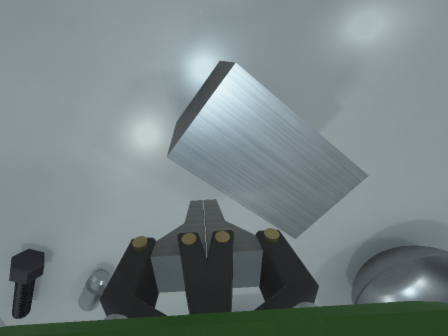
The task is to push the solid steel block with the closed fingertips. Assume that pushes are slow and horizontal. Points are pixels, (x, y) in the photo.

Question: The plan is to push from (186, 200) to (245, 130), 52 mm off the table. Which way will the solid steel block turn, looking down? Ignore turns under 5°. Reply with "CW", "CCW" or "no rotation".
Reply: CW
